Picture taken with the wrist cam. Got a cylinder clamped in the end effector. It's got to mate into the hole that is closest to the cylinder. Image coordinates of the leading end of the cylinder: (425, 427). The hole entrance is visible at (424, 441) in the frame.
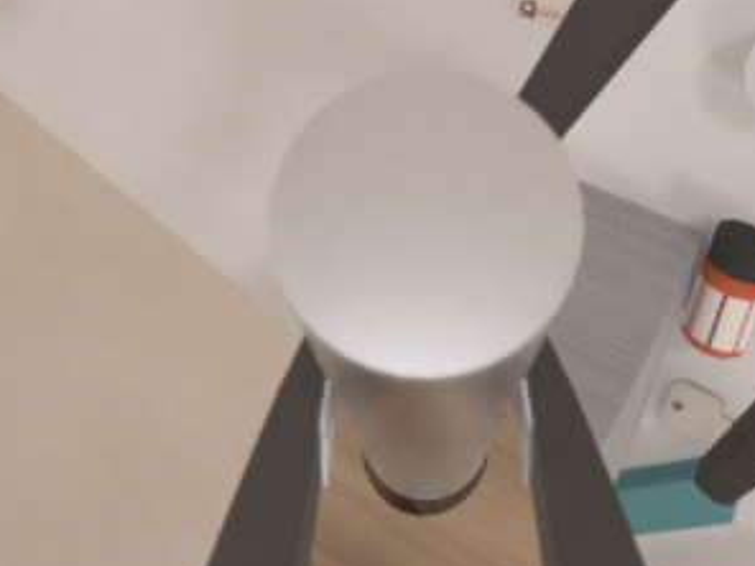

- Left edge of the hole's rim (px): (360, 442)
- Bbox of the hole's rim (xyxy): [361, 372, 489, 515]
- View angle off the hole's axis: 12°
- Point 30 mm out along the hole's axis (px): (390, 415)
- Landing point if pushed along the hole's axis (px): (435, 435)
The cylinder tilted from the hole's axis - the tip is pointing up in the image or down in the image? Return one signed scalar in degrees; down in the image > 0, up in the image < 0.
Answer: -1
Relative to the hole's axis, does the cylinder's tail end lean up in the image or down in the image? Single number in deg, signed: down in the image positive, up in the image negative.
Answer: 1
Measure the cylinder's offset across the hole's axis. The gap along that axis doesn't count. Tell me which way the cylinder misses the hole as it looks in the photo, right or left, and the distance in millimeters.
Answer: Right, 2 millimeters
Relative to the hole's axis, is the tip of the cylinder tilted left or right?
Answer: Left
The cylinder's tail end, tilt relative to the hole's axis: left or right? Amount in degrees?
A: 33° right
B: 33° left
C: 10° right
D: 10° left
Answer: C
